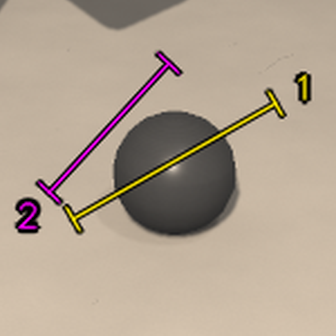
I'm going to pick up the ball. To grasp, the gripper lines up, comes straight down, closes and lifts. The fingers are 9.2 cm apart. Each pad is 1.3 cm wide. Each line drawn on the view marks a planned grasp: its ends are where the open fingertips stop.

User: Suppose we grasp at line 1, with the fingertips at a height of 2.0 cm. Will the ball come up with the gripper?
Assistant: Yes
